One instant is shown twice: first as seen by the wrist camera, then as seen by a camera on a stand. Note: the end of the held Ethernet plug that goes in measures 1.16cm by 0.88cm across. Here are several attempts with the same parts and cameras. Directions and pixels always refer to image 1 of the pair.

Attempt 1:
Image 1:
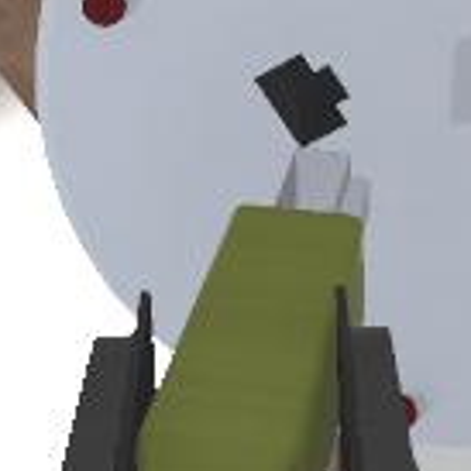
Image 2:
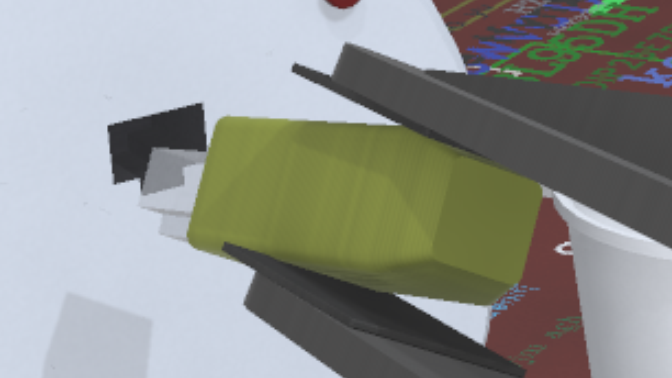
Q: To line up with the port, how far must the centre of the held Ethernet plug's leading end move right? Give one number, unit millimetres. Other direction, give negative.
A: -2
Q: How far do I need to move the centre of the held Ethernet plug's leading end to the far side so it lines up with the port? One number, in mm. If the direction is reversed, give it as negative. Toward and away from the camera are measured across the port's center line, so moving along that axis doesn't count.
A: -4
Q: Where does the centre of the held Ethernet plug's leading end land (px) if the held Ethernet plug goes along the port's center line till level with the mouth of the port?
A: (318,126)

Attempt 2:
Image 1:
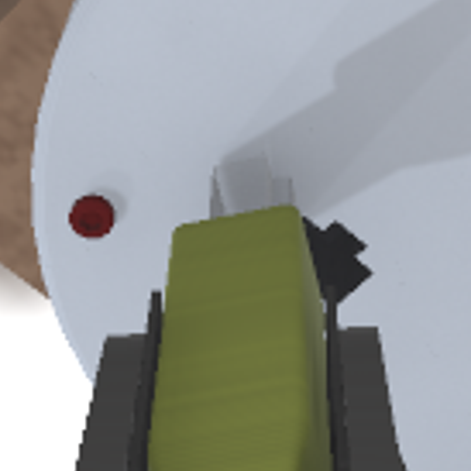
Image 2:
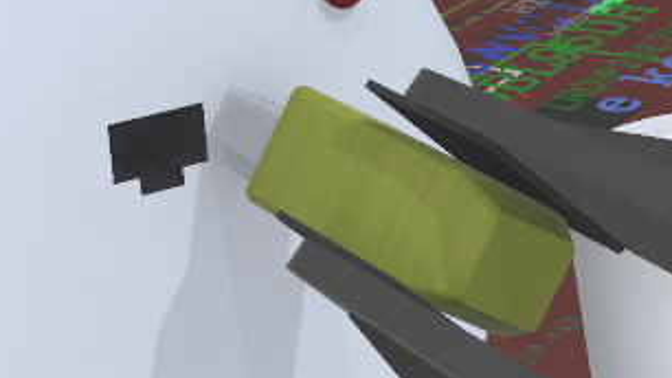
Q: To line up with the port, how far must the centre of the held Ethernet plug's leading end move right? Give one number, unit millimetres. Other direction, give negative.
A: +8
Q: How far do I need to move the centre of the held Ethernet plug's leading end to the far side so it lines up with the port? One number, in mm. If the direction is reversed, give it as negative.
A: +9
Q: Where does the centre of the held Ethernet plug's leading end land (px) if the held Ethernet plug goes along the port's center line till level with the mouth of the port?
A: (250,198)
